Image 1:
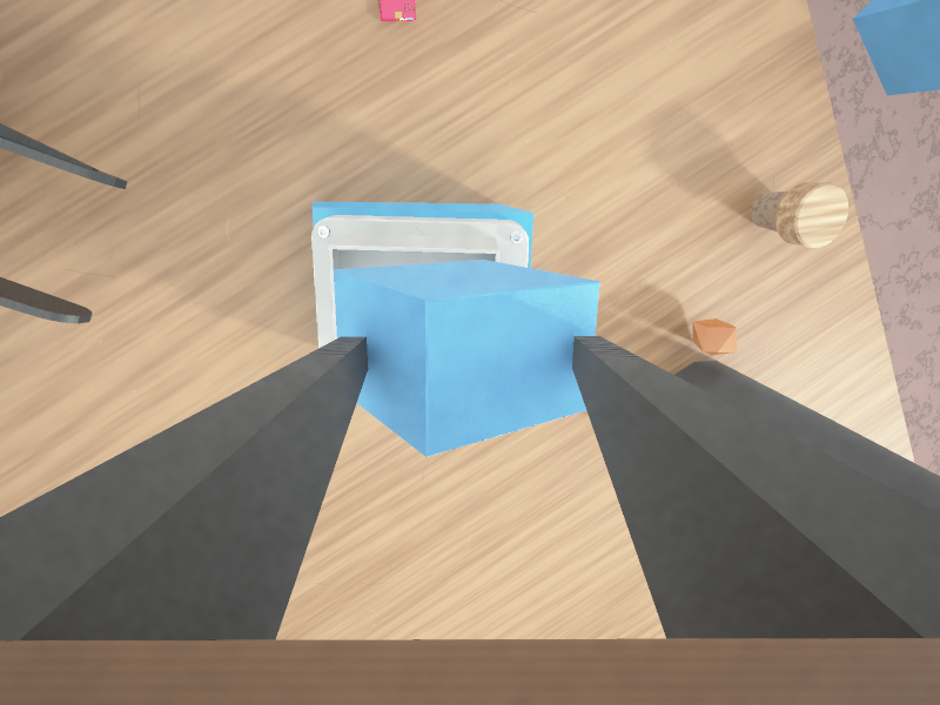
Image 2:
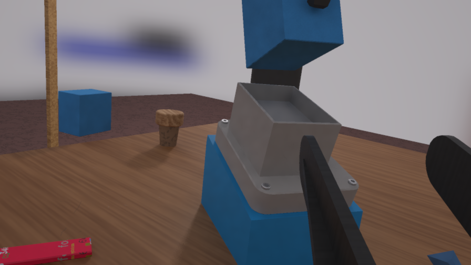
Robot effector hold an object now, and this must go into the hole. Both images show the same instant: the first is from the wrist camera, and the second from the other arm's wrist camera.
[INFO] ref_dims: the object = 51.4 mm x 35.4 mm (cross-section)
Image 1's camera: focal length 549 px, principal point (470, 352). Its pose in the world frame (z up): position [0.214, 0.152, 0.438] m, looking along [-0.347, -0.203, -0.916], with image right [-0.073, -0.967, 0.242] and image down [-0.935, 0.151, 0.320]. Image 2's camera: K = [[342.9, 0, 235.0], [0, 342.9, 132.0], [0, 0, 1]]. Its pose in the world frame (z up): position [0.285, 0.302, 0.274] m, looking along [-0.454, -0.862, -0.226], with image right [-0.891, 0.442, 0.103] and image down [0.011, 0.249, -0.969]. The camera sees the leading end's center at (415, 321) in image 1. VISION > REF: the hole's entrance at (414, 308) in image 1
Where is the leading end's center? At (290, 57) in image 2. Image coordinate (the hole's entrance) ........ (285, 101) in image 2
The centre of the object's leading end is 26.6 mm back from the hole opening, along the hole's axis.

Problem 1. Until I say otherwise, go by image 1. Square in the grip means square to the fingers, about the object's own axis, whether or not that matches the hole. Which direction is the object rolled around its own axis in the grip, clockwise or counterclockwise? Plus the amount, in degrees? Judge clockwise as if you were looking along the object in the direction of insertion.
Clockwise, 1 degree

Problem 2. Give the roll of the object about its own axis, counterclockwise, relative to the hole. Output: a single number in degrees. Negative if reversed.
0

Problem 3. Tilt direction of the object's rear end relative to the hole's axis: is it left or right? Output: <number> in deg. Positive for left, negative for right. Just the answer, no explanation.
-35

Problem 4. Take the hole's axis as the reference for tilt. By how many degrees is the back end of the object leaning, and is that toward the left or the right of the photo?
35°, toward the right.

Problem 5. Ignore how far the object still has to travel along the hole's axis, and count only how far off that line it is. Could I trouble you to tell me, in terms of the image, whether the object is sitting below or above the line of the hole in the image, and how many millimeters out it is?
Above, 3 mm

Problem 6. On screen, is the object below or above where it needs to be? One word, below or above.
above

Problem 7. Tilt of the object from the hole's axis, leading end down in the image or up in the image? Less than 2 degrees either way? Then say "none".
none
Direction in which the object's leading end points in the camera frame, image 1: [-0.57, -0.24, 0.79]
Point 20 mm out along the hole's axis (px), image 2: (294, 70)
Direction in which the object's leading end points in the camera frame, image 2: [0.06, 0.99, -0.09]
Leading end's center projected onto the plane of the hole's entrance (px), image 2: (279, 99)
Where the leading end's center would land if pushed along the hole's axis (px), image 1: (422, 300)

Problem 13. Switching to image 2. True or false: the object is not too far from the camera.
False

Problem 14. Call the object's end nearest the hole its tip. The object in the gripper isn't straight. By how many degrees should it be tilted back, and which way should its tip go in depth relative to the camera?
30°, tip away from the camera
